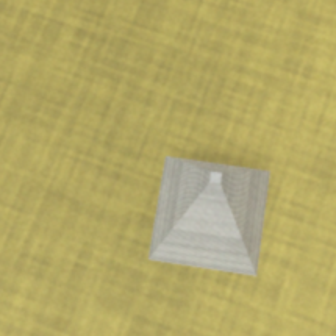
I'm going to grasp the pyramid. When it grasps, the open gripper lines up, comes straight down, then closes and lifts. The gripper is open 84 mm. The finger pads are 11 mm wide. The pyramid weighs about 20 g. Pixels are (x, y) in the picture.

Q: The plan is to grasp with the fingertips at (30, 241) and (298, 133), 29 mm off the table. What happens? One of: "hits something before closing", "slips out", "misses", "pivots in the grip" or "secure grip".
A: slips out
